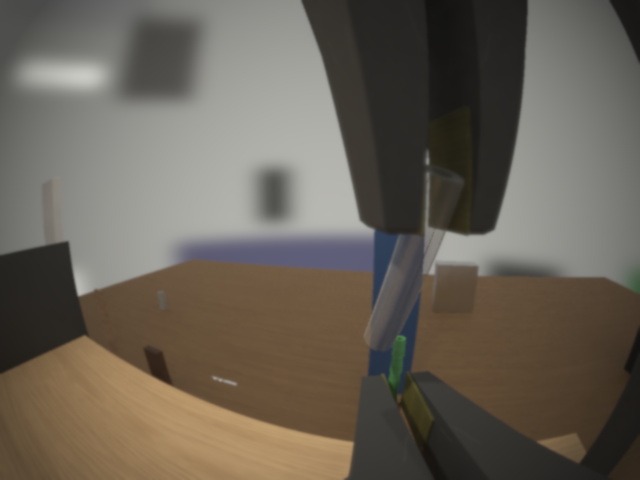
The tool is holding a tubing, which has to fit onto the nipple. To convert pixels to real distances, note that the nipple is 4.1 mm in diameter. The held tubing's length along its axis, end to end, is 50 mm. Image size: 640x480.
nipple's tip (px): (400, 338)
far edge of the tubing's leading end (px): (381, 328)
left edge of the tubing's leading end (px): (364, 335)
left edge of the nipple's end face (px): (395, 338)
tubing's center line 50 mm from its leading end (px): (441, 174)
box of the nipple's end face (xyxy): [395, 336, 405, 340]
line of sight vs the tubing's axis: 39.3°
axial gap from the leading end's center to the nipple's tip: 2.0 mm
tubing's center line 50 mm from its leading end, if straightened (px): (387, 161)
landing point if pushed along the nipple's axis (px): (378, 345)
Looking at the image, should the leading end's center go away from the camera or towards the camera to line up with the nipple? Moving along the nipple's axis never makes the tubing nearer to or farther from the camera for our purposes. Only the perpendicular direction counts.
away
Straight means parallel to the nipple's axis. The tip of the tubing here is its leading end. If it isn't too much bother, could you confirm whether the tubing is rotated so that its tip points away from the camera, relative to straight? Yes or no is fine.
Yes
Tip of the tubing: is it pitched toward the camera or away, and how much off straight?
Away, 22.8°
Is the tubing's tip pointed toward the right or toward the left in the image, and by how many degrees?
Toward the left, 13.0°
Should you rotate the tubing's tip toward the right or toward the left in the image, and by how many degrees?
Toward the right, 13.0°
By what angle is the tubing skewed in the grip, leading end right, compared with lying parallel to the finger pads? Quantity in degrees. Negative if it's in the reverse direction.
-3.0
